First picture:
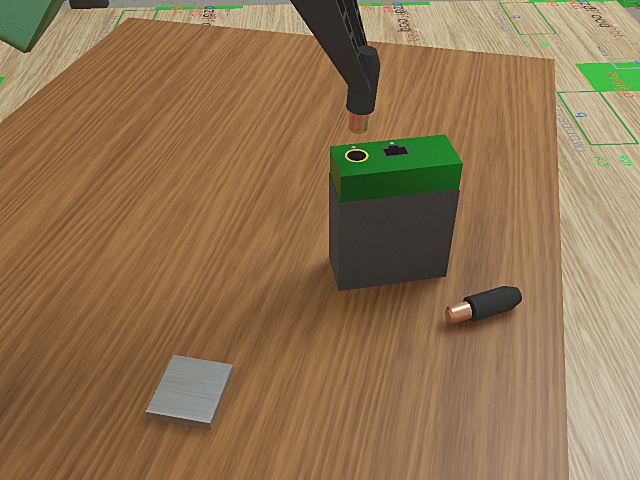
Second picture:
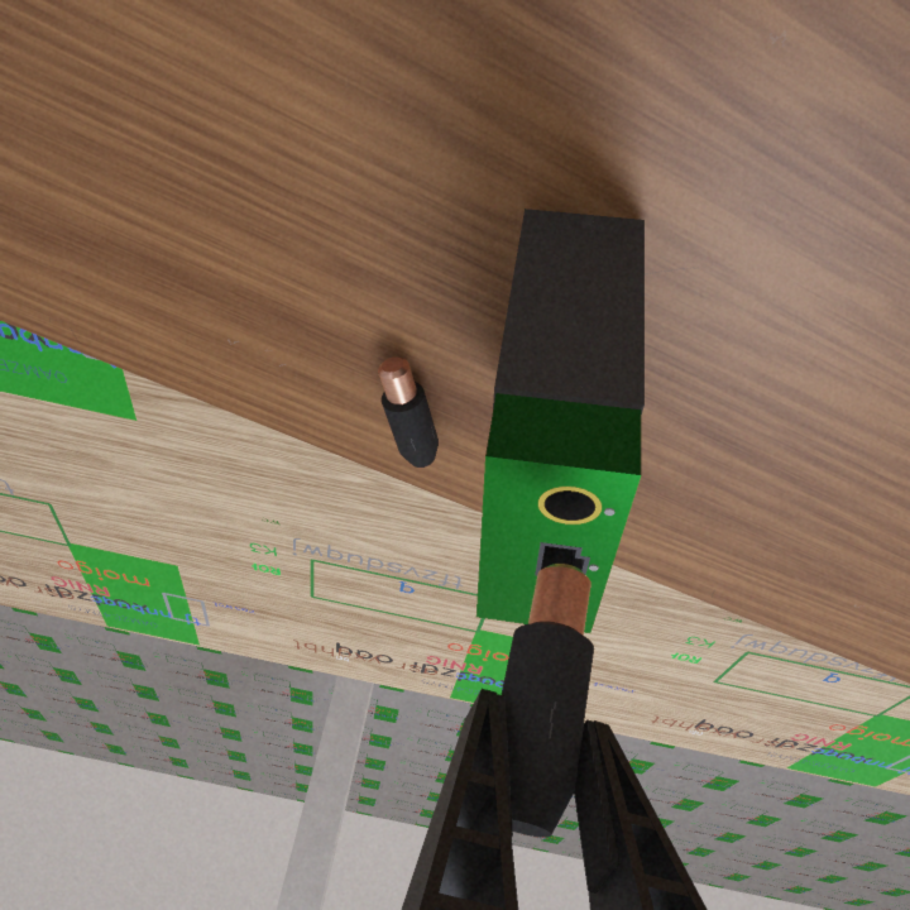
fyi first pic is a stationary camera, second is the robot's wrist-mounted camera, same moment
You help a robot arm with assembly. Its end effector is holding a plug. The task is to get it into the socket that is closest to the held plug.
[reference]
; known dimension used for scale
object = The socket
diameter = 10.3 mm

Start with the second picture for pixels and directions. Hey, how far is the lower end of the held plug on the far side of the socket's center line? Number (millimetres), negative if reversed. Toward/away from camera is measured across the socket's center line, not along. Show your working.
The second picture: leading end at (565, 573), socket at (569, 505)
The first picture: leading end at (357, 130), socket at (356, 155)
Let g be the gap along the axis, d the offset away from the second picture's camera, and s the offset to the right in the second picture
s ≈ 0.1 mm
In the second picture it looks 12.7 mm out along the axis: 0.81 g + 0.59 d = 12.7
In the first picture it looks 0.0 mm across the axis (right is positive): 0.95 d - 0.31 s = 0.0
Solving: g = 15.7 mm, d = 0.0 mm
=> 0.0
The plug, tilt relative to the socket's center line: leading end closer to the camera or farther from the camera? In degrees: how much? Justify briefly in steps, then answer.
If it were straight, the plug would be seen about 59° from end-on
It's seen about 62° from end-on
Its tail end leans 62 - 59 = 3° farther from the camera, so its leading end points closer to the camera
=> Closer, 3 deg
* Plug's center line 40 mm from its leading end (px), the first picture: (366, 60)
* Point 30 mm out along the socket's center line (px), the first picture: (358, 105)
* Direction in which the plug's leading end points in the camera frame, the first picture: [-0.07, 0.71, 0.70]
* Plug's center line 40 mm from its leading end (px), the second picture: (527, 792)
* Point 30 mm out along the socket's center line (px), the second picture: (559, 642)
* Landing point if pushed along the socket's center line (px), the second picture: (570, 506)
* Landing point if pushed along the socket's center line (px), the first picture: (356, 155)
